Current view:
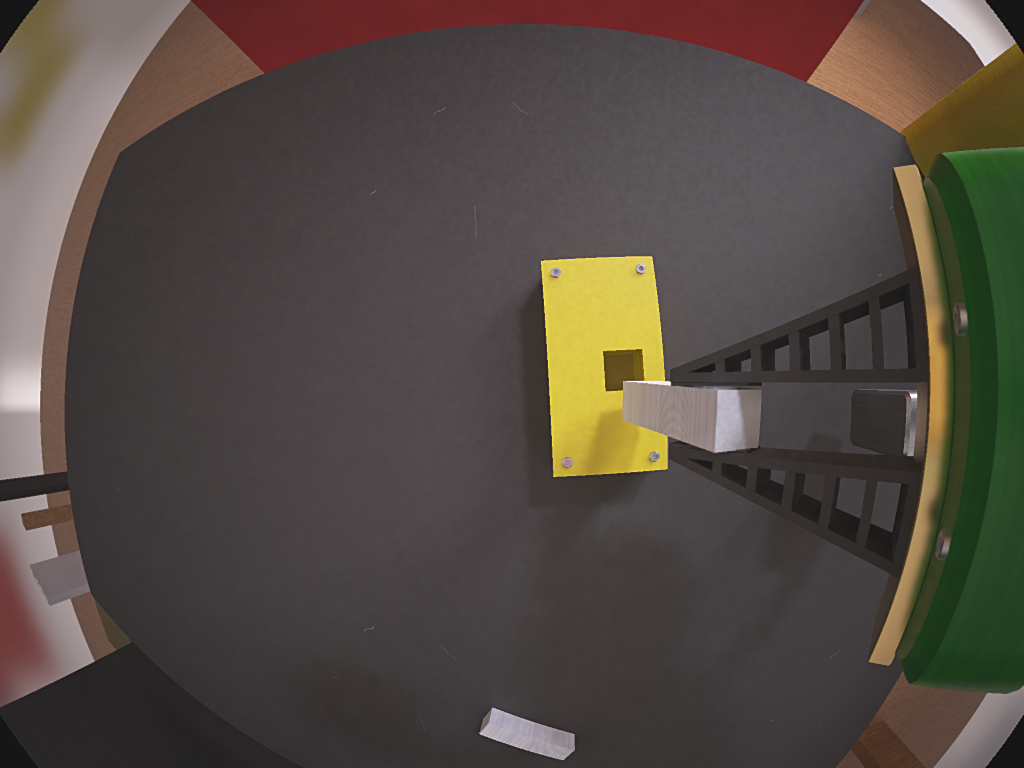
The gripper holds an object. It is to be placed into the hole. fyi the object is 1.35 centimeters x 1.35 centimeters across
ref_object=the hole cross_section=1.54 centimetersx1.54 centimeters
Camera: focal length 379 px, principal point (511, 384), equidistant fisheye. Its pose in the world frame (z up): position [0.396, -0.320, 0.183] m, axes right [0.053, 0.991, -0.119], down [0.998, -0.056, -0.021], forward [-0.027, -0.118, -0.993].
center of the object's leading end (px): (640, 400)
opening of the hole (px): (624, 370)
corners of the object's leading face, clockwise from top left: (623, 380), (657, 380), (656, 418), (622, 420)
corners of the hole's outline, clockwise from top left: (602, 350), (642, 348), (644, 389), (605, 391)
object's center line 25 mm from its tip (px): (676, 407)
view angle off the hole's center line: 11 deg

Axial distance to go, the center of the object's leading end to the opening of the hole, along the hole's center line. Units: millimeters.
Unclear from nearly end-on: roughly 6 to 21 mm. A look from the side would help.
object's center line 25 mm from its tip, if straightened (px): (658, 401)
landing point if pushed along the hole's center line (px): (634, 399)
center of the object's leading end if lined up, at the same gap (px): (629, 368)

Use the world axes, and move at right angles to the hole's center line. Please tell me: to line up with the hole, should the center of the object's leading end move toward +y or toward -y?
-y

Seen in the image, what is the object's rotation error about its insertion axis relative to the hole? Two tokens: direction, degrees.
clockwise 3

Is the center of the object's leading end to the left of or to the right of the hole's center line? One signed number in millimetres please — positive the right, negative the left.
3.7

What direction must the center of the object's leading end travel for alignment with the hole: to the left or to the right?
left

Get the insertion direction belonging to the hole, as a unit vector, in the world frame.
[0.00, 0.00, -1.00]

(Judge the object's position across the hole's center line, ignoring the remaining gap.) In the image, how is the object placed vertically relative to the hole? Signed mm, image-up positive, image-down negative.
-11.1 mm

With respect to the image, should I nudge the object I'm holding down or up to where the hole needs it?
up

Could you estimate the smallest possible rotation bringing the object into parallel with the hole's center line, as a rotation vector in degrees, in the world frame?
[13, -4, 0]

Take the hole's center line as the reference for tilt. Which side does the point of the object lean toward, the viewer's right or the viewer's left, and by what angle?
The viewer's left, 13°

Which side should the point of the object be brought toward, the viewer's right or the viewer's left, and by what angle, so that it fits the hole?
The viewer's right, 13°

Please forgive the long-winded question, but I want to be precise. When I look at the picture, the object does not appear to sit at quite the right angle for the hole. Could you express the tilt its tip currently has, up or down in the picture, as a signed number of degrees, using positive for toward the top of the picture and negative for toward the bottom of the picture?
+4°

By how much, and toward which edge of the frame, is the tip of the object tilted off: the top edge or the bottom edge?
4° toward the top edge

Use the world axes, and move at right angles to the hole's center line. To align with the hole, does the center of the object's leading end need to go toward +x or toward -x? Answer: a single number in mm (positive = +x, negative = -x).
-11.3
